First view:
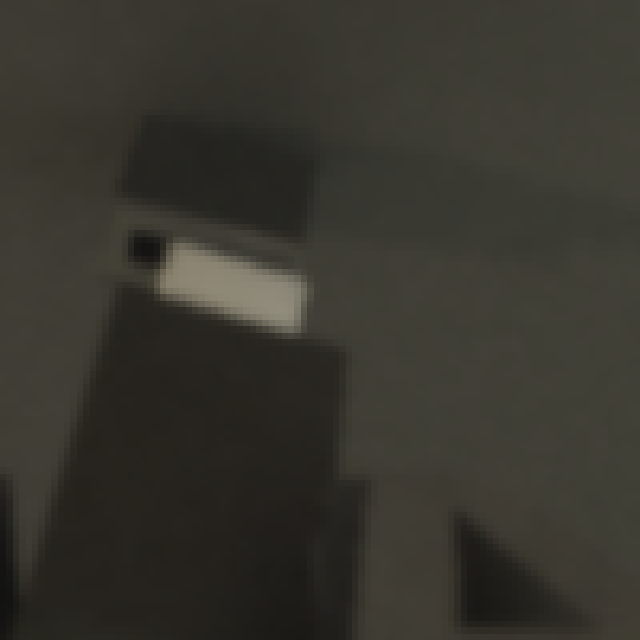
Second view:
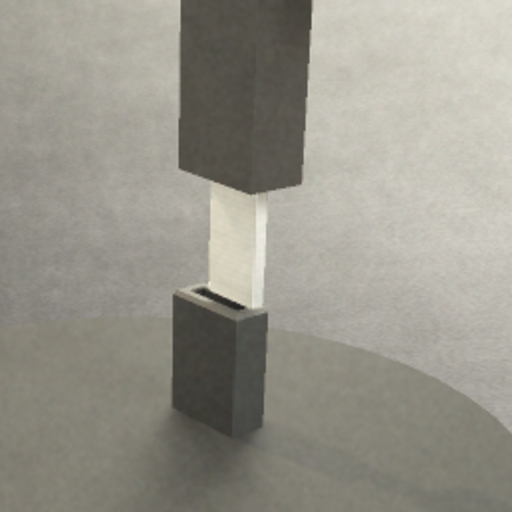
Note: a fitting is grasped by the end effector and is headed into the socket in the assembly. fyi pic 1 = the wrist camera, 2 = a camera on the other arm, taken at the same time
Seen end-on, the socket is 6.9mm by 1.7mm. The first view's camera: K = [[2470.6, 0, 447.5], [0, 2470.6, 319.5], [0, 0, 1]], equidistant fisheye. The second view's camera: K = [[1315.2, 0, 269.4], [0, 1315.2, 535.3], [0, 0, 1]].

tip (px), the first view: (235,273)
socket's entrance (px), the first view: (197,265)
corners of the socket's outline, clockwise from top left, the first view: (133,231), (270,268), (261,299), (125,261)
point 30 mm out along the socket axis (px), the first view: (124,571)
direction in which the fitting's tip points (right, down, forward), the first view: [0.00, -0.40, 0.92]
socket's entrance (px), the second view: (220,298)
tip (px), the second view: (235,298)
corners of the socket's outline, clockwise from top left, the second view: (191,290), (203,286), (250,306), (237,310)
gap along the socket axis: 0.5 mm
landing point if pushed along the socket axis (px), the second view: (235,302)
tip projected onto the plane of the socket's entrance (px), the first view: (236,269)
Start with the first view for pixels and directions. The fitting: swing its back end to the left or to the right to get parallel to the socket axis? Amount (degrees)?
0°
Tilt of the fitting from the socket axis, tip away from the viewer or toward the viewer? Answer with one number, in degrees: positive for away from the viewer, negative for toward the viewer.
0
